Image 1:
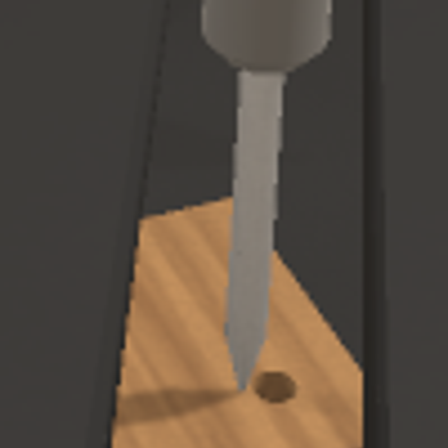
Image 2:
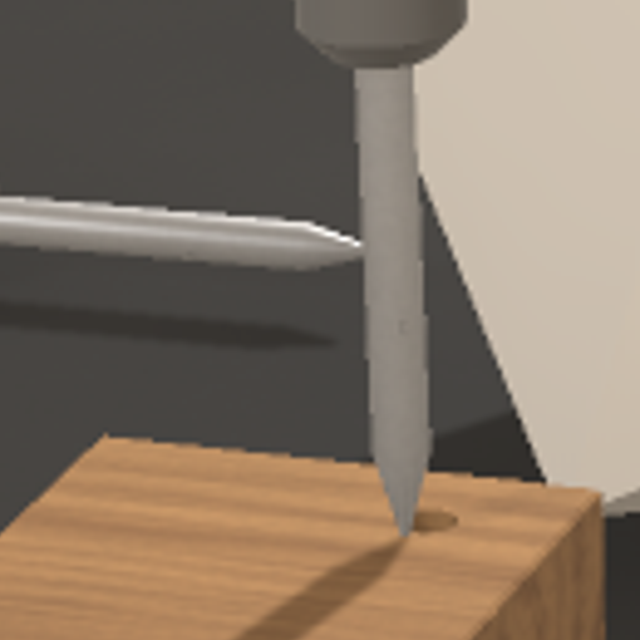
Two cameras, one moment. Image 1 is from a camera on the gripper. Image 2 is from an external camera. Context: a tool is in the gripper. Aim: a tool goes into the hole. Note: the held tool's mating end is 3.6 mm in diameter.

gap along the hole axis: 0.2 mm
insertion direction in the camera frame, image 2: [0.00, 0.98, 0.21]
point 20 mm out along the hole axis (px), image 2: (421, 214)
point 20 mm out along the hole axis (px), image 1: (288, 176)
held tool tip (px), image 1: (241, 390)
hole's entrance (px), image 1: (274, 386)

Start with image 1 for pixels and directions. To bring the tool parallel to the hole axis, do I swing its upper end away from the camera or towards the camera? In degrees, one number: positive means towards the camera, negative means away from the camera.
2.1

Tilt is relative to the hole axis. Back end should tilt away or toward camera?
toward
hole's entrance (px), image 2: (426, 521)
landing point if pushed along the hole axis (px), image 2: (405, 537)
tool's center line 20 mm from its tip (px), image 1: (255, 174)

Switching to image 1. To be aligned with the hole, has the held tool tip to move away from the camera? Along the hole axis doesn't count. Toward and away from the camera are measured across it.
yes

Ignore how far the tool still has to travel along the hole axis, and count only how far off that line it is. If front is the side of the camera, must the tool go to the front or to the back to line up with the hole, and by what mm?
To the back, 1.1 mm.
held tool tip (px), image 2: (405, 535)
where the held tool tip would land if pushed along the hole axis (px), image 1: (241, 392)
